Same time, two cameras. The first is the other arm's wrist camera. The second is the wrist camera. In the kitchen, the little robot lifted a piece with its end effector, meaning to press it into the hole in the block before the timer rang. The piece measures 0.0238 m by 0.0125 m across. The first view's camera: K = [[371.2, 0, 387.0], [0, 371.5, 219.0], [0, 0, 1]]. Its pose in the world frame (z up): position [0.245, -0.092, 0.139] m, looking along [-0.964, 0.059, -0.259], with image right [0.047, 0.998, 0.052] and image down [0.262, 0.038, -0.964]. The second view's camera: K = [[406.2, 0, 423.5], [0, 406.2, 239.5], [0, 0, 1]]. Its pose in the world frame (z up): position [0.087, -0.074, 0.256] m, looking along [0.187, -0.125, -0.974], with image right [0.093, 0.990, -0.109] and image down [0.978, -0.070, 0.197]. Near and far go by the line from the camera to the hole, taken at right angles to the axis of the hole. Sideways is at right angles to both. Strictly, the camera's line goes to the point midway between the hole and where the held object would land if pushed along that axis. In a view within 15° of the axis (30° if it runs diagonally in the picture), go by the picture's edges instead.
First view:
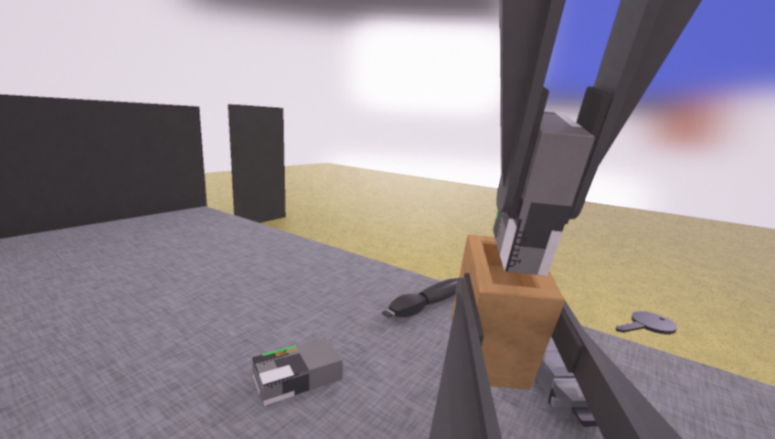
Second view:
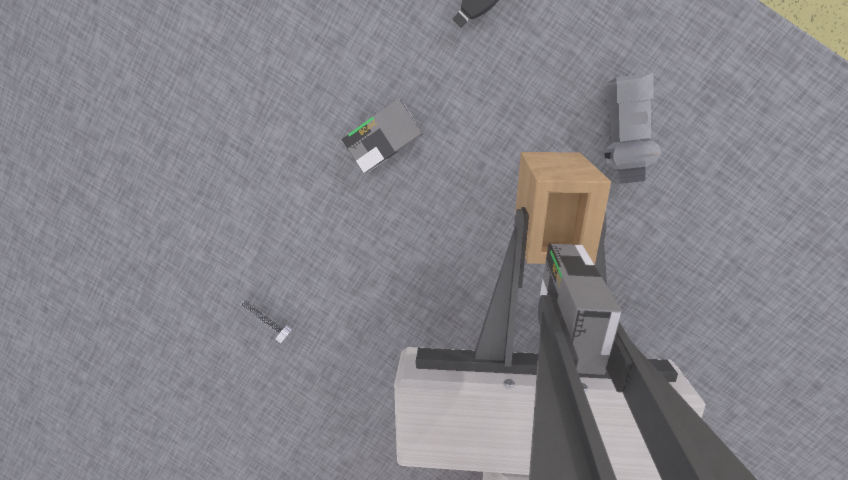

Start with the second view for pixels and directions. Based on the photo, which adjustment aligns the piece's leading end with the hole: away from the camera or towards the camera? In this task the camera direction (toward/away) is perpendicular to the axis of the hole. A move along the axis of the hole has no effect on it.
Towards
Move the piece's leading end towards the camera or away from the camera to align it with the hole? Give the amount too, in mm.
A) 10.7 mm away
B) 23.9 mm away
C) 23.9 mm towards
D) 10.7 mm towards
D
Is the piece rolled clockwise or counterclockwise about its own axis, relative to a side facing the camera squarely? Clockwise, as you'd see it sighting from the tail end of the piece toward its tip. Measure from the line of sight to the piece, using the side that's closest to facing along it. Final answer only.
Clockwise
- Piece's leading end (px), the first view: (517, 251)
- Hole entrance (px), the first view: (507, 262)
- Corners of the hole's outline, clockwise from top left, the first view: (482, 241), (519, 244), (537, 286), (493, 282)
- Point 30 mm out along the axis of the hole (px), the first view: (527, 189)
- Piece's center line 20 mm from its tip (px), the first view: (533, 196)
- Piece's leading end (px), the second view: (560, 271)
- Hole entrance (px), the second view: (564, 224)
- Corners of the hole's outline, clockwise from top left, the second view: (549, 193), (588, 193), (578, 253), (541, 252)
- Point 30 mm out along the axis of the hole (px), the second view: (584, 260)
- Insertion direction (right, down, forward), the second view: [0.08, -0.43, 0.90]
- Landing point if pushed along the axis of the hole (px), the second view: (552, 254)
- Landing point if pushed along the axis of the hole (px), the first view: (507, 285)
